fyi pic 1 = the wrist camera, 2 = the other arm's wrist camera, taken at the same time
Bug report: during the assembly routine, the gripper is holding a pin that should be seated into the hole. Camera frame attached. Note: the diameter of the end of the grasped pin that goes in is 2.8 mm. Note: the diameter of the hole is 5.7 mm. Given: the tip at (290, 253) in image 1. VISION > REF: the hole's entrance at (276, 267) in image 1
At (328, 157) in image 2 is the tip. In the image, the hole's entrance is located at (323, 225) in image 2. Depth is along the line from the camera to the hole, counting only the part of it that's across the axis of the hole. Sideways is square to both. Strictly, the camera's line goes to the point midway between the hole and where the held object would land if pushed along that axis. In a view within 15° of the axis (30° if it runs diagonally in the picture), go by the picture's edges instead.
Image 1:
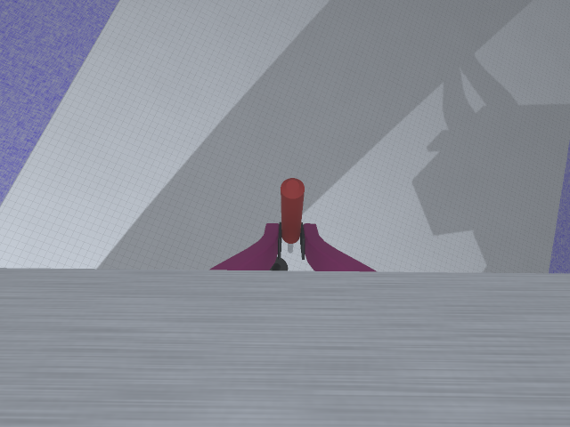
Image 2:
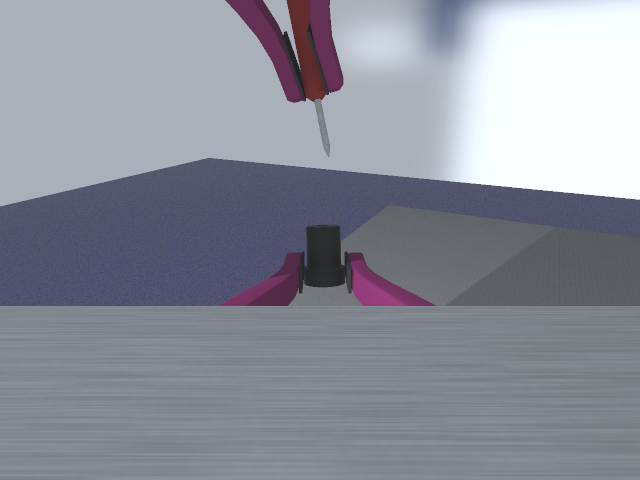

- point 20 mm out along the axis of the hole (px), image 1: (281, 257)
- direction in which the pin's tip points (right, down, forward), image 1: [0.00, 0.43, 0.90]
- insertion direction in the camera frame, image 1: [-0.18, 0.42, 0.89]
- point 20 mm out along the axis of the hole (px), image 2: (321, 177)
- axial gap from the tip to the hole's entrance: 28 mm
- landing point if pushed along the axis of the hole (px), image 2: (330, 225)
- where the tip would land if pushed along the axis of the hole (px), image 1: (281, 267)
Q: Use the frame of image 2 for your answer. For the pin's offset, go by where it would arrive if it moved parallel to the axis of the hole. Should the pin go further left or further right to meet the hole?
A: left
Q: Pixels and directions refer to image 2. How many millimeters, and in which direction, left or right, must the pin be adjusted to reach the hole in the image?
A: 3 mm, left
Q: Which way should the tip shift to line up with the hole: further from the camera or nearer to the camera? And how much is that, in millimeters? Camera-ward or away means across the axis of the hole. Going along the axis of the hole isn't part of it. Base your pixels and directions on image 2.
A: further, 1 mm
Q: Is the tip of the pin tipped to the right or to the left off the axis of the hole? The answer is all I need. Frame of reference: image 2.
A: right
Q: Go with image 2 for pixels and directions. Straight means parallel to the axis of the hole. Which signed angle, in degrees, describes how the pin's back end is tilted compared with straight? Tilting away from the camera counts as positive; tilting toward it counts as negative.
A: +3°
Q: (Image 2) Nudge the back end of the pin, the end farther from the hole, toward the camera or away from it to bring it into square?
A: Toward the camera
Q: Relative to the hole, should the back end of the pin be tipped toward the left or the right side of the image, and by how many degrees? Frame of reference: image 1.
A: Toward the right side, 9 degrees
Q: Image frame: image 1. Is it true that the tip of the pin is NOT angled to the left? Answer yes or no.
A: yes
